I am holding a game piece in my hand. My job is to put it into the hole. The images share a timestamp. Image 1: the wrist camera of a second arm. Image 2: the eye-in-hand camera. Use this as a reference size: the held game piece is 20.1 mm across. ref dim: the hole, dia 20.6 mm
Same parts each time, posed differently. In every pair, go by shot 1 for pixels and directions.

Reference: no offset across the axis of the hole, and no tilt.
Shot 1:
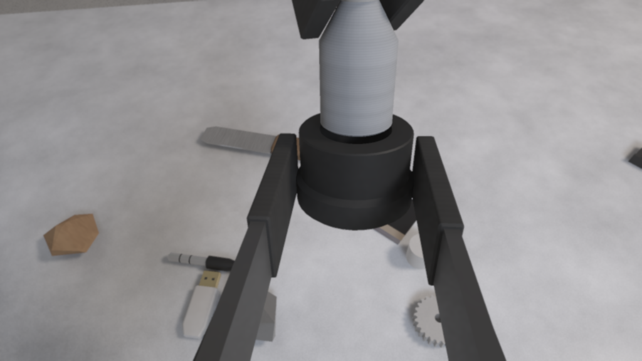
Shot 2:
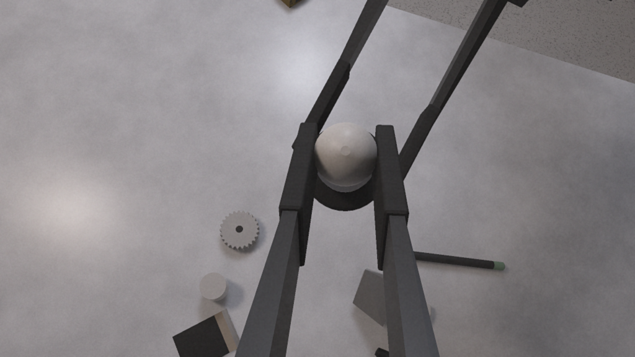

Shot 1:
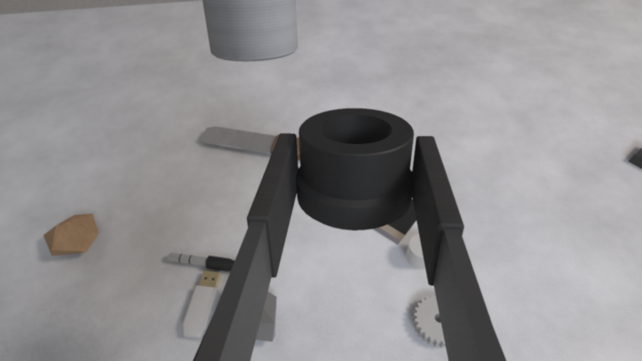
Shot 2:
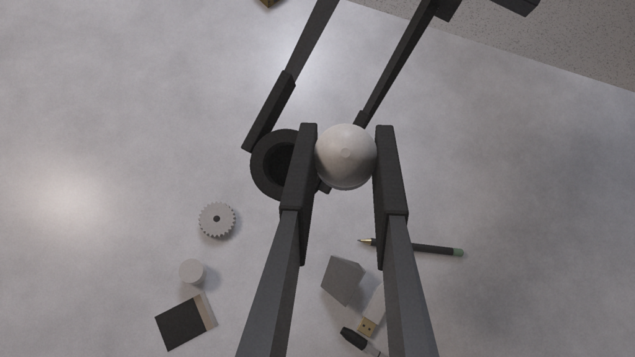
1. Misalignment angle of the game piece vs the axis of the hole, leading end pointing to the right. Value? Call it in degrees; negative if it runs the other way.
0
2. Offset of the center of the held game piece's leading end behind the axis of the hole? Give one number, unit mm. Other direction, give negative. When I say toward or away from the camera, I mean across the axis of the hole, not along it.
-8.4
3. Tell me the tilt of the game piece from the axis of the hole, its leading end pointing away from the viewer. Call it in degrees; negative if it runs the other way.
0
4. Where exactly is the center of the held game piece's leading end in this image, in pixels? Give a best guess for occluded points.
(254, 50)
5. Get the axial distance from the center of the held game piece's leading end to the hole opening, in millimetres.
24.1 mm

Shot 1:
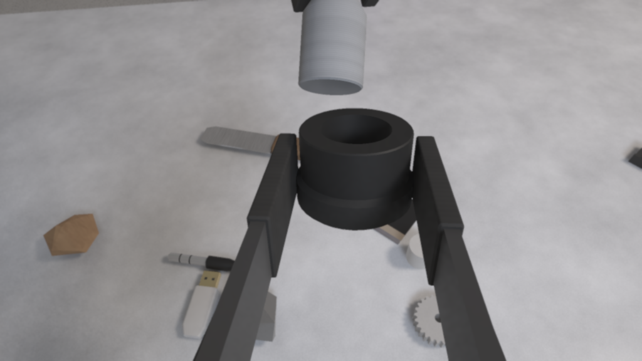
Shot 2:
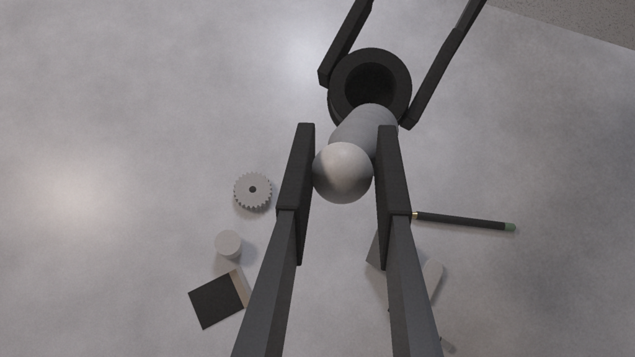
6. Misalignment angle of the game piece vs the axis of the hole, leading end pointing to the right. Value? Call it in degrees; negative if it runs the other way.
-3
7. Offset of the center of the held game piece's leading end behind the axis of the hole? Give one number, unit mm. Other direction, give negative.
15.7
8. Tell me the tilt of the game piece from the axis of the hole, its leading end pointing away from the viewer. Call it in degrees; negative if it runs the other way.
-33
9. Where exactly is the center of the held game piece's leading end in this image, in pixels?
(330, 87)
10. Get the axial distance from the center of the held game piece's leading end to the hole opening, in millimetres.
6.6 mm
